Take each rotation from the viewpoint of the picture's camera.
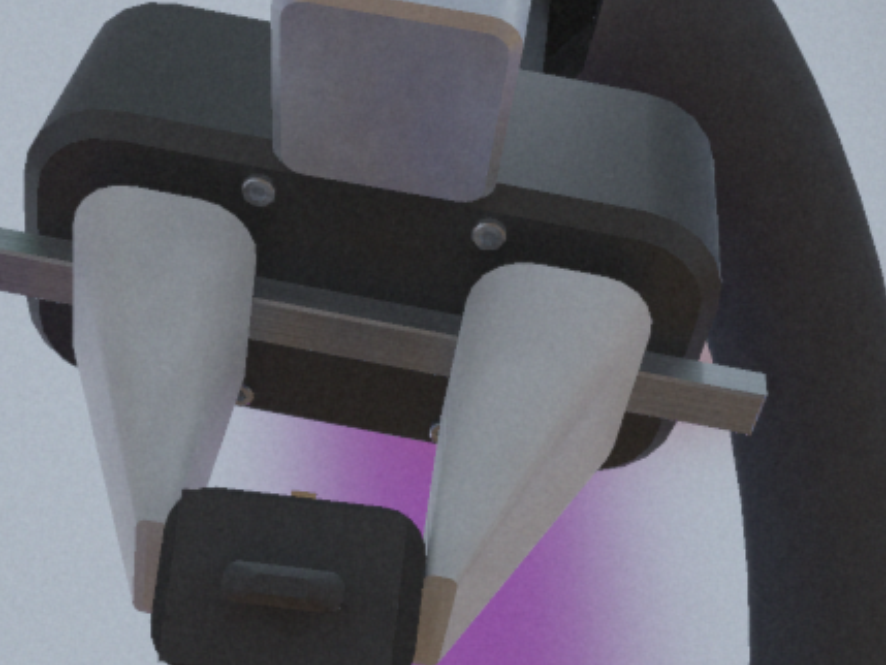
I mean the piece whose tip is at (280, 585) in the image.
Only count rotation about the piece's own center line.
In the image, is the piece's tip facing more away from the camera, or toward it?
Toward
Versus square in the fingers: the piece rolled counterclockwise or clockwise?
Counterclockwise
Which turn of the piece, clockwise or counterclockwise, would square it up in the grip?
Clockwise
